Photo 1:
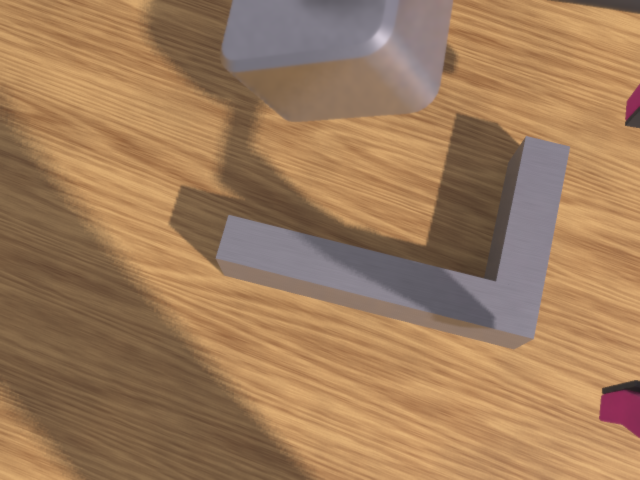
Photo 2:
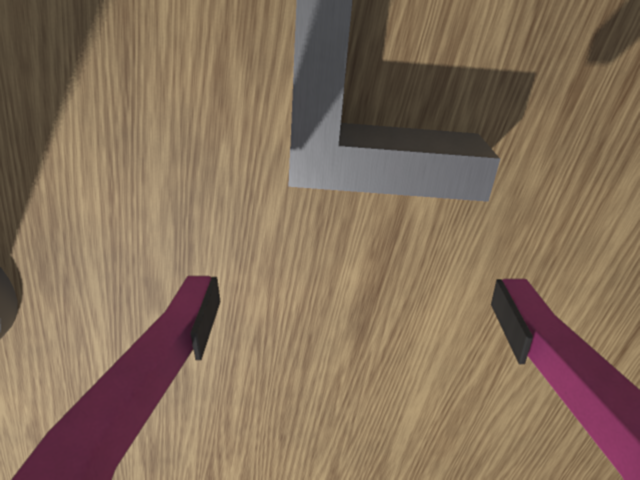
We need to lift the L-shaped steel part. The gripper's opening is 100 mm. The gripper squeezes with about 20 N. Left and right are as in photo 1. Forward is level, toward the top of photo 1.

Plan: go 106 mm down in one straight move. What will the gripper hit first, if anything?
The table
